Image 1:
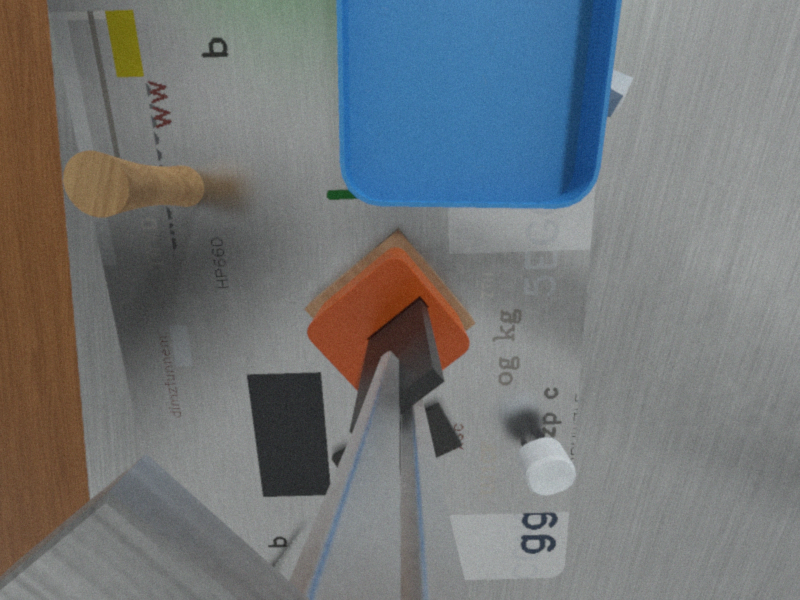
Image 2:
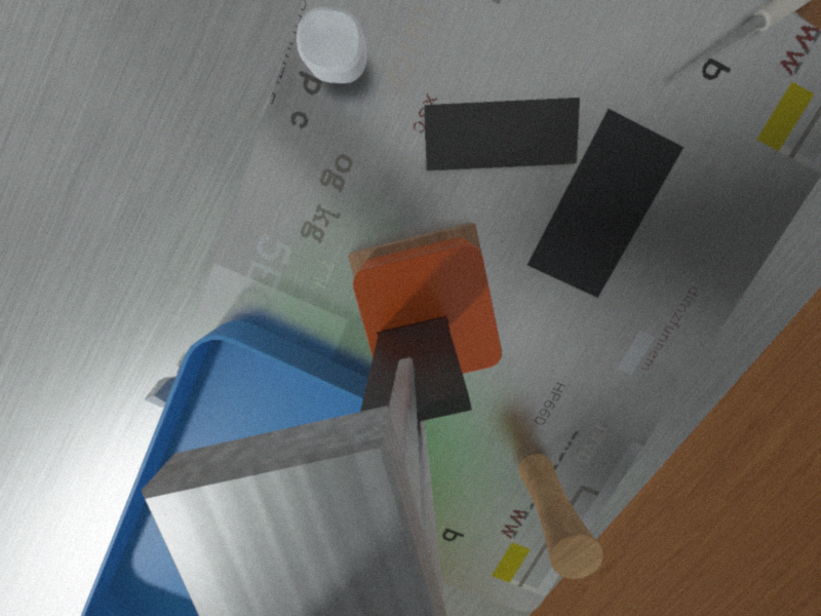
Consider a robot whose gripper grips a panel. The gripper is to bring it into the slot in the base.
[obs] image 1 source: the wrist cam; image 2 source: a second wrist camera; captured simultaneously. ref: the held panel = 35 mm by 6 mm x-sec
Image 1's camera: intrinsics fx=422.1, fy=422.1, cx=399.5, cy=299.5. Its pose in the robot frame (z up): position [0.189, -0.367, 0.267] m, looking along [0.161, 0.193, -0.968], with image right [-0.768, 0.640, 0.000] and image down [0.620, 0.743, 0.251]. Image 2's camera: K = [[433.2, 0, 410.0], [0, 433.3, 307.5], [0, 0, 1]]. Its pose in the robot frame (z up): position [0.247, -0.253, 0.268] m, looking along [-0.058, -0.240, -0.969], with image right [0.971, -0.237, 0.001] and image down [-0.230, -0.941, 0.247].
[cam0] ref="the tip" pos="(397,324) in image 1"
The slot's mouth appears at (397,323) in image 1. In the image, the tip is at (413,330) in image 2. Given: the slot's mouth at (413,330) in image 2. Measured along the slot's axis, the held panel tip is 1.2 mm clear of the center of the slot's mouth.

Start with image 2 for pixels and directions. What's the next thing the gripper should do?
It's lined up and straight, so slide it straight in.
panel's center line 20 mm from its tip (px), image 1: (397,337)
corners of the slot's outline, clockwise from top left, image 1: (366,339), (419,296), (429,307), (375,349)
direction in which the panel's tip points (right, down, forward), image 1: [0.00, -0.25, 0.97]
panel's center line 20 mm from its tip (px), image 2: (413,343)
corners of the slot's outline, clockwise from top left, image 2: (376,332), (447,315), (450,329), (380,345)
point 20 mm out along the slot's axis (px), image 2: (413,343)
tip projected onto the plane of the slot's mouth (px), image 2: (413,330)
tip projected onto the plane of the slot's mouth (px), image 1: (397,323)
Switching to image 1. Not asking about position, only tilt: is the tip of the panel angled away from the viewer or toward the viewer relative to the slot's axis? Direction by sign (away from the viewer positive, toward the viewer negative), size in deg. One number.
0
